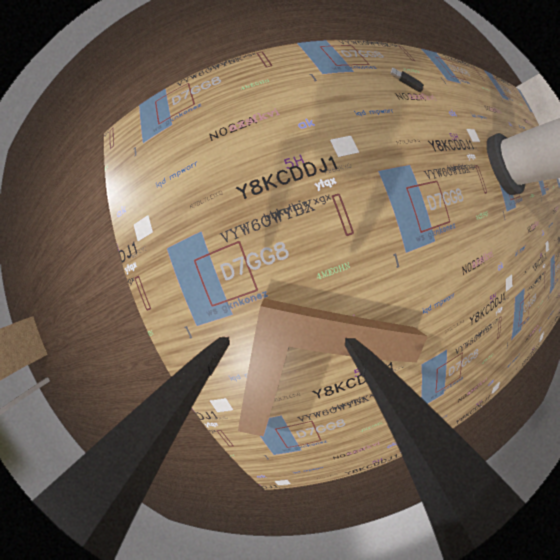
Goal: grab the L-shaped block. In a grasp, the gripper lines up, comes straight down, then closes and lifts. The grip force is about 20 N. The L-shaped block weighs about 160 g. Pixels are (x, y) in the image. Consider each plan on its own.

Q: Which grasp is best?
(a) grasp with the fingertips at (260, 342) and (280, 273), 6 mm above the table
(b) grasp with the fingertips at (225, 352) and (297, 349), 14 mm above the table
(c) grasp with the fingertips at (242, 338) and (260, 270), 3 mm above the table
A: (b)
